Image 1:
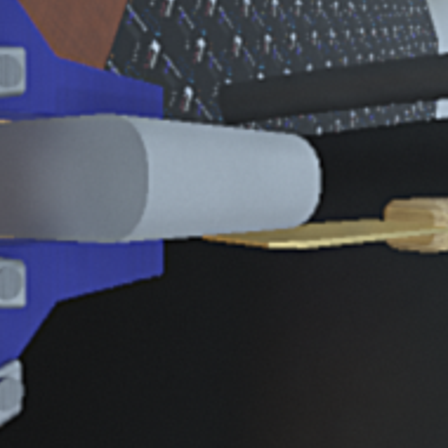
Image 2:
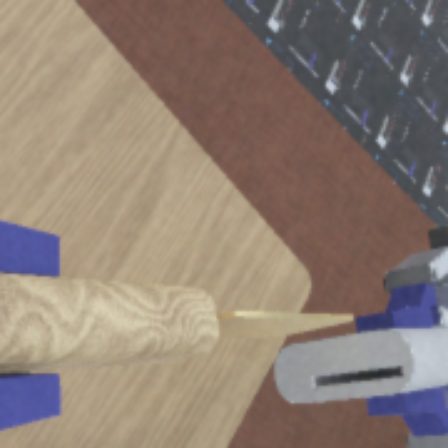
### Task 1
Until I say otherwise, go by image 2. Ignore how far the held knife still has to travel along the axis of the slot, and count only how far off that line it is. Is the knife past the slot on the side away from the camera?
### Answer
Yes

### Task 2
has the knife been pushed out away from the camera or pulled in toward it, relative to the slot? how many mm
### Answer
pushed out away from the camera, 7 mm

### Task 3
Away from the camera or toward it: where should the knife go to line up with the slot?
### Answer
Toward it

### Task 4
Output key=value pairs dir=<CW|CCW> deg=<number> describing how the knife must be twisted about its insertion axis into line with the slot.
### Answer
dir=CW deg=3

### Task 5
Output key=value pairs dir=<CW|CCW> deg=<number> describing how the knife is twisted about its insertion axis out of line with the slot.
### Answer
dir=CCW deg=3

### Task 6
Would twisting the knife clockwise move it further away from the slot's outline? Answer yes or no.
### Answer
No

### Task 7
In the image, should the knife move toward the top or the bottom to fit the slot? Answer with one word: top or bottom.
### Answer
bottom

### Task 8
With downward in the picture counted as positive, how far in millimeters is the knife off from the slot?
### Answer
-16 mm

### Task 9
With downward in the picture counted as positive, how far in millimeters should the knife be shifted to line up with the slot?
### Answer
+16 mm

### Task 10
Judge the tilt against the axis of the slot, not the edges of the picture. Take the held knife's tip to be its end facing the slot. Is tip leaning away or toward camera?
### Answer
away

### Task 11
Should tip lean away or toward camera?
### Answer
toward

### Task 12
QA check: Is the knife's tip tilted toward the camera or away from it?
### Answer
The tip is tilted 7° away from the camera.
